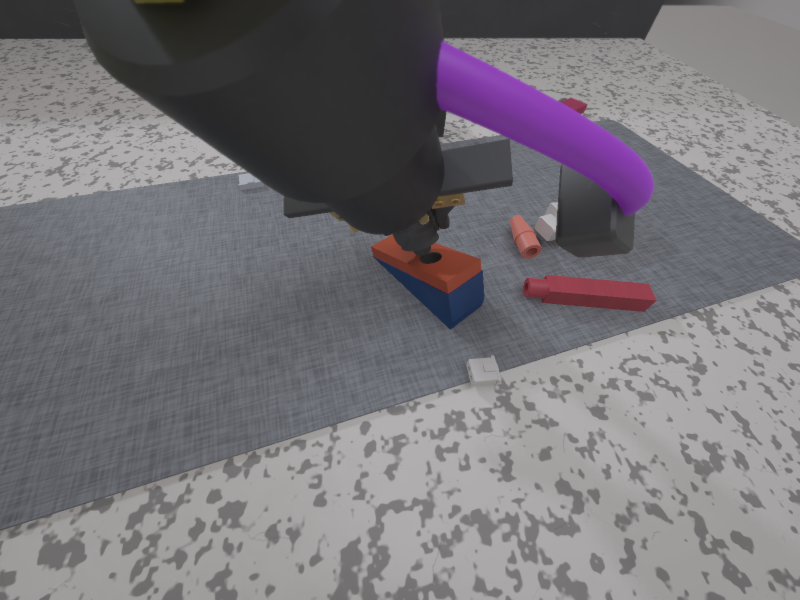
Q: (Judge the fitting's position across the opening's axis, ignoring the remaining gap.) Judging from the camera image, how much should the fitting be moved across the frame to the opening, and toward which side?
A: 4 mm toward the right
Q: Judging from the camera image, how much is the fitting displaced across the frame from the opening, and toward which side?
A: 4 mm toward the left
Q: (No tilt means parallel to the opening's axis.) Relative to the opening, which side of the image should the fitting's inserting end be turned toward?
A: Left
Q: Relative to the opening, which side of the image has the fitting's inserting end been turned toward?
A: Right
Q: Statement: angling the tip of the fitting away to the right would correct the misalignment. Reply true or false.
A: false
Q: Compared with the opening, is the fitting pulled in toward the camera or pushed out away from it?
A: Pushed out
